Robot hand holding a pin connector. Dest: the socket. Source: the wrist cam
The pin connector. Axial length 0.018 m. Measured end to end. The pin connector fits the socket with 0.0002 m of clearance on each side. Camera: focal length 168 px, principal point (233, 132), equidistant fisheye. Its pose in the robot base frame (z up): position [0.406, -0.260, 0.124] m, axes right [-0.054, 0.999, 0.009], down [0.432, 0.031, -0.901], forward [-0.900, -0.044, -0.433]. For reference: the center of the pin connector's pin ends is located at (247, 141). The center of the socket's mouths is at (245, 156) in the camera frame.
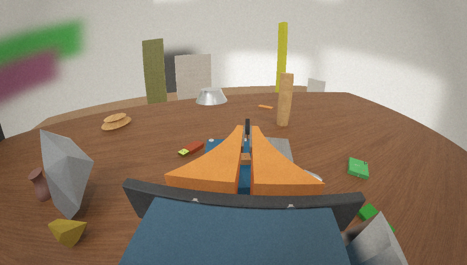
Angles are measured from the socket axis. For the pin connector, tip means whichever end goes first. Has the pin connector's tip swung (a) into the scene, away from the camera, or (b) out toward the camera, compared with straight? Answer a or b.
b

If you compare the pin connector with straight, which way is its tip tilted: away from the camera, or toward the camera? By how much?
Toward the camera, 21.5 degrees

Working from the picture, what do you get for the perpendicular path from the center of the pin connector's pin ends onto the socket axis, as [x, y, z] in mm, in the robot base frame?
[-8.9, -0.7, 0.0]

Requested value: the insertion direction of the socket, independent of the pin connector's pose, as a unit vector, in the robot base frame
[0.00, 0.00, -1.00]
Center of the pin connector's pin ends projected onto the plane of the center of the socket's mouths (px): (246, 161)
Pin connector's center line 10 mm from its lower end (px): (247, 128)
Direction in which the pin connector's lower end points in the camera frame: [0.00, 1.00, 0.07]

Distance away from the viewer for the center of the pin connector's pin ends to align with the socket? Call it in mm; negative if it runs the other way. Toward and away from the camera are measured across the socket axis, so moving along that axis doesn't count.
+8.9

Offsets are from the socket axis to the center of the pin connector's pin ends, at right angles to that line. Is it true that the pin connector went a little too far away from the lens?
No

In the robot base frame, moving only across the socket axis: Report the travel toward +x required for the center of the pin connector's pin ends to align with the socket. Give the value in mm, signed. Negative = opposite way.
-8.9

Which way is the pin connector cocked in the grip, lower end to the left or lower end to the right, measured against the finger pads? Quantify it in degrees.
2.2° right

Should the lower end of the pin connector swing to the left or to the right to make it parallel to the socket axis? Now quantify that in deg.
2.2° left
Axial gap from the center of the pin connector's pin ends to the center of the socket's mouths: 20.8 mm
